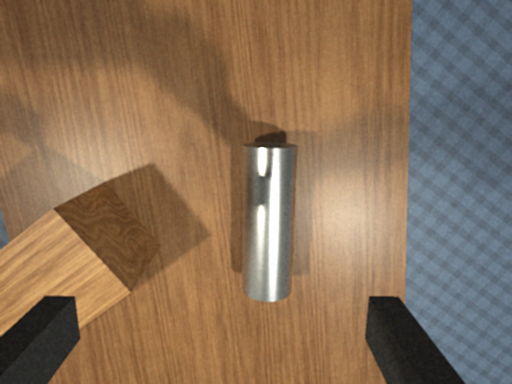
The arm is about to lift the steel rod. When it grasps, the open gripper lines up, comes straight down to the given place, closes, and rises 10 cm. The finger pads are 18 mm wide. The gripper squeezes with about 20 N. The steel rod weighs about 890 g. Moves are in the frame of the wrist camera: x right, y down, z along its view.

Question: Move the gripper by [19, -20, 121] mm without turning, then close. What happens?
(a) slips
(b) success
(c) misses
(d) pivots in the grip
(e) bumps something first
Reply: b

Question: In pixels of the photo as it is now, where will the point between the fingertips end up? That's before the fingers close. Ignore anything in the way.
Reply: [264, 228]

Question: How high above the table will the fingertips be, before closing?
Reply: 16 mm

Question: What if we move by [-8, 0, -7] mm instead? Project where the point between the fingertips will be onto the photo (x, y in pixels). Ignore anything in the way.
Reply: [198, 321]

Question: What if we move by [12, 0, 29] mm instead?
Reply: [254, 291]

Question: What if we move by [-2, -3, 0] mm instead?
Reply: [219, 306]

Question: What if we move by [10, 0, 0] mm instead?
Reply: [249, 314]

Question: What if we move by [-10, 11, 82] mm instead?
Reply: [220, 285]

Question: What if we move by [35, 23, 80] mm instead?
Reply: [293, 305]

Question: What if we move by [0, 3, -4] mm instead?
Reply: [222, 328]

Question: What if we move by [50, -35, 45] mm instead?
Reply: [330, 213]
